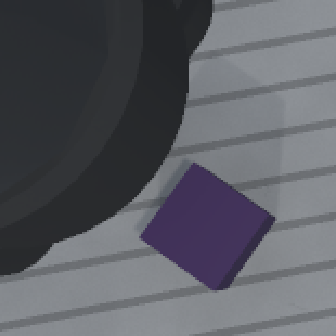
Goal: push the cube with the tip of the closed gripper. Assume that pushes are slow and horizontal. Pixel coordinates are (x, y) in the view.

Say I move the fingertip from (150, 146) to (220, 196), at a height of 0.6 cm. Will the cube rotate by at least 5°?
Yes.
